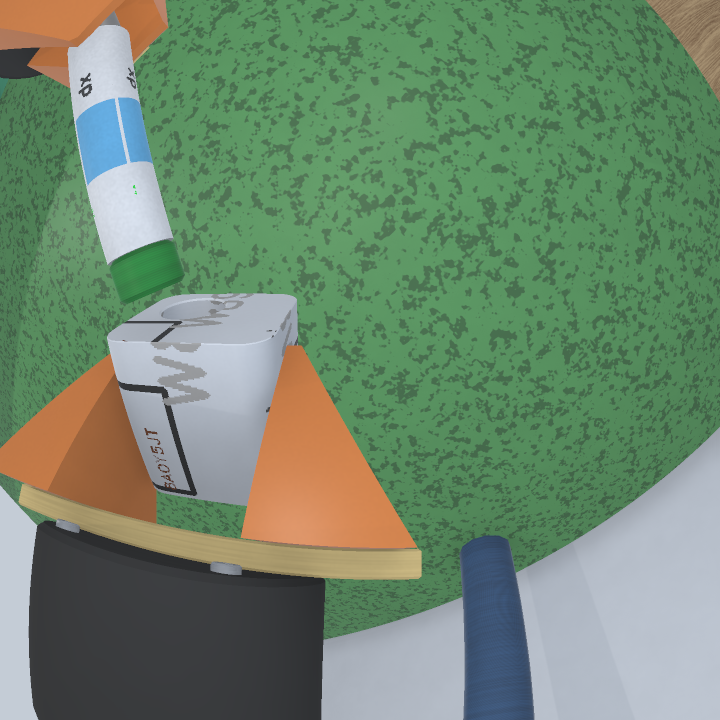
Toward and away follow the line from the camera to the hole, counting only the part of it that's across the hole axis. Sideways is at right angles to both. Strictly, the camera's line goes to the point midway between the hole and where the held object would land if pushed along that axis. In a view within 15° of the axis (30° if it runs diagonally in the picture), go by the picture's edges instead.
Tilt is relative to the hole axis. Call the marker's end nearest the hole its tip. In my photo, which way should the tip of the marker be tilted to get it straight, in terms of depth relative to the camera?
Away from the camera
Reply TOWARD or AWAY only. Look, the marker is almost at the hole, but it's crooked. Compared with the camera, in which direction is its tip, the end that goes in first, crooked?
TOWARD
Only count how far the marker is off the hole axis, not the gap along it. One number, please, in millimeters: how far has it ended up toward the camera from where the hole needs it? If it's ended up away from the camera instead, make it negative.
+12.6 mm
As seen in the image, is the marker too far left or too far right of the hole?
Too far left
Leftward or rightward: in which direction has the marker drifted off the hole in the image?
Leftward
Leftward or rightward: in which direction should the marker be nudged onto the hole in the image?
Rightward
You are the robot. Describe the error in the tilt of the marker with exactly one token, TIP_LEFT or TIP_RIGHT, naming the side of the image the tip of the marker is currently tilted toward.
TIP_RIGHT
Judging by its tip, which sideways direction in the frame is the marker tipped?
Right
